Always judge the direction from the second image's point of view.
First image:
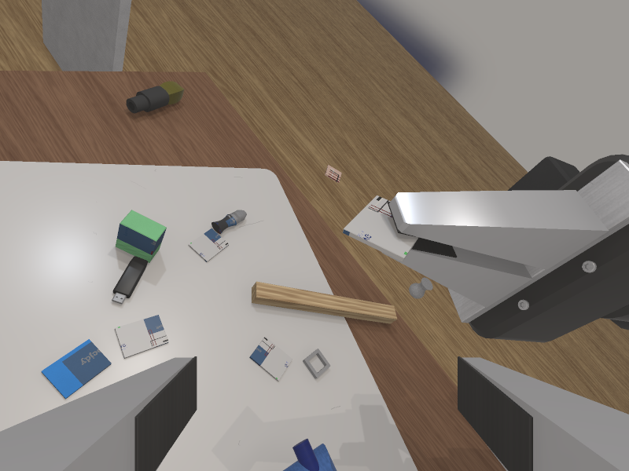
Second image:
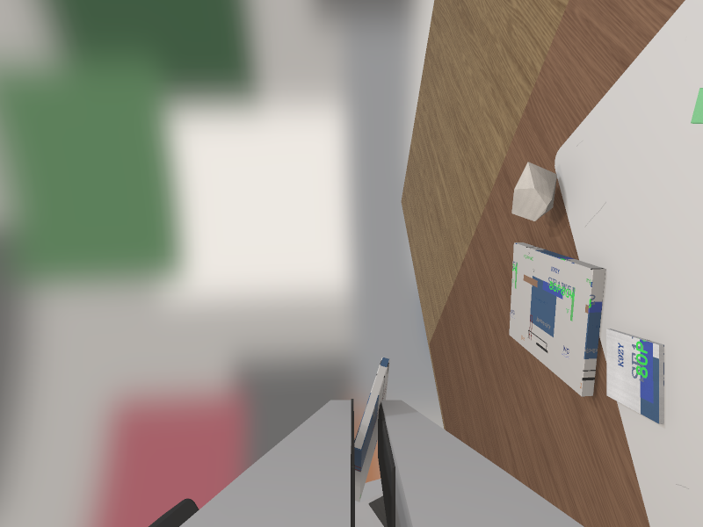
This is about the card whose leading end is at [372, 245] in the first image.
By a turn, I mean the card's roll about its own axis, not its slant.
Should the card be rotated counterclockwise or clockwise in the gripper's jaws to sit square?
Counterclockwise

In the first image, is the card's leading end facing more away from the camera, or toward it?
Toward
